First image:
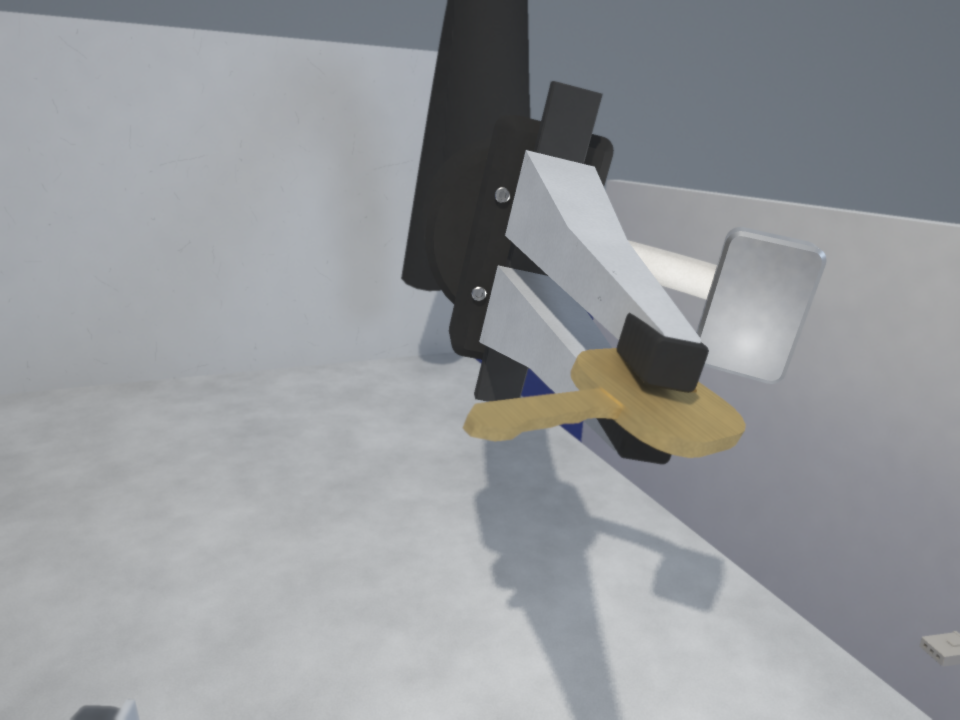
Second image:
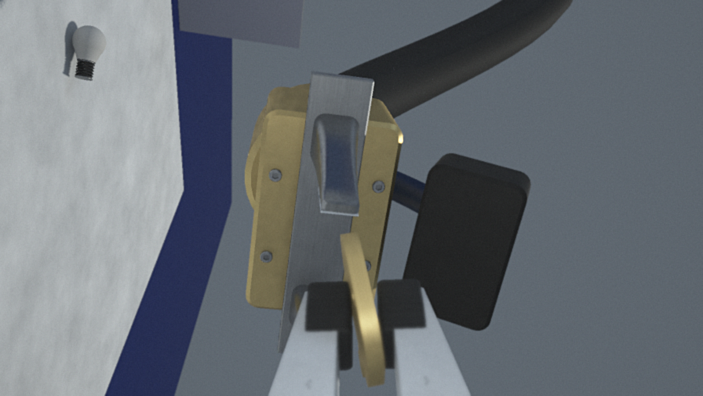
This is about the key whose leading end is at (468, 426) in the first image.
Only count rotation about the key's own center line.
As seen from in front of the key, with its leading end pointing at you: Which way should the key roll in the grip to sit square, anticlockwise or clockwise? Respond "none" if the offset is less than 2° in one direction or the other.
anticlockwise
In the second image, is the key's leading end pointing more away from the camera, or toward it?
away
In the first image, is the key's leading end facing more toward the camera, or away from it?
toward
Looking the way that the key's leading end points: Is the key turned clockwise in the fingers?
no
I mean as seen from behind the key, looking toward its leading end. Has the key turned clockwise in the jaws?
no
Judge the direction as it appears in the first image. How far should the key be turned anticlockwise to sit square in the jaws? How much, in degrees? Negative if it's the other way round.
10
